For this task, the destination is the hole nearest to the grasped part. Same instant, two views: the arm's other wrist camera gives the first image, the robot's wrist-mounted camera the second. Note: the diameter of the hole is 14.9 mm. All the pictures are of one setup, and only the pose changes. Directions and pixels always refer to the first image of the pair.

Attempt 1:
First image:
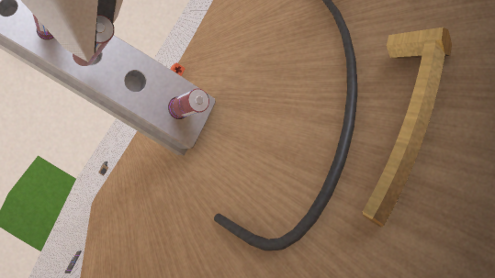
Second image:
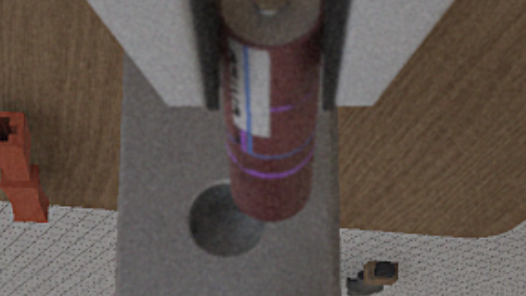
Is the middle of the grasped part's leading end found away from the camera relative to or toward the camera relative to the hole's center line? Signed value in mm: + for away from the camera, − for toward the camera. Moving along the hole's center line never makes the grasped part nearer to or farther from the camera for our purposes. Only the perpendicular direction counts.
-8
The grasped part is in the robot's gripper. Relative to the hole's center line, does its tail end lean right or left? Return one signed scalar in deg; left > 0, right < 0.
-6
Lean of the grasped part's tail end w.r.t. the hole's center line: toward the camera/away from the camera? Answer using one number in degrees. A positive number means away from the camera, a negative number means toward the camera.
-2
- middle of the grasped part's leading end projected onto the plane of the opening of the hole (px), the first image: [82, 63]

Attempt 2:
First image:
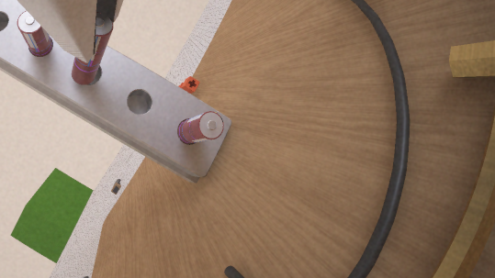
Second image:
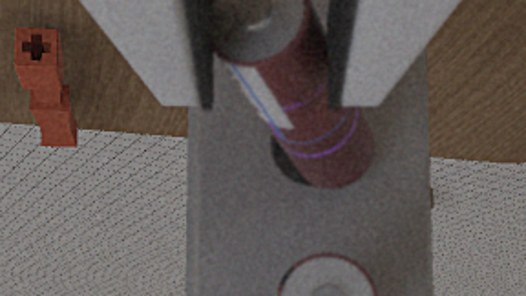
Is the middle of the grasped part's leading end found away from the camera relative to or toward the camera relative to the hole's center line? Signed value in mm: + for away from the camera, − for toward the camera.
-2
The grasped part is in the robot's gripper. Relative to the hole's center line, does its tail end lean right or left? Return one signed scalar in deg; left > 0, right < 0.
-10
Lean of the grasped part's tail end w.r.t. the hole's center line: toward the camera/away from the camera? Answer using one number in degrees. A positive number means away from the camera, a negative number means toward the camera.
+12
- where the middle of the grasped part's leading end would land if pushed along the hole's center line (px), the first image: [83, 75]
